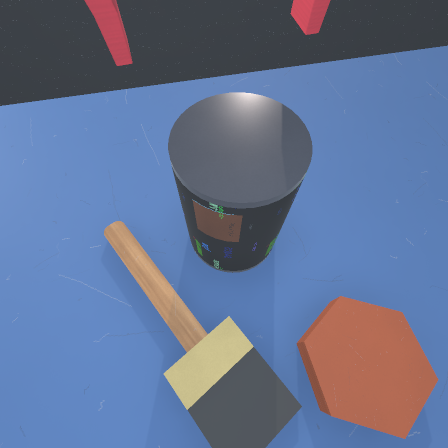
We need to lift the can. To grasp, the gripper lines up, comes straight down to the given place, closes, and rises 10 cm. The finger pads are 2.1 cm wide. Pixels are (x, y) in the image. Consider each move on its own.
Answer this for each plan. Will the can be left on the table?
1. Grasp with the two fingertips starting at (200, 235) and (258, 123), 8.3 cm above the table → No
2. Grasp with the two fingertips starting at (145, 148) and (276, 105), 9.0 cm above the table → Yes
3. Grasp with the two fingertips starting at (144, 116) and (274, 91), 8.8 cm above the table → Yes
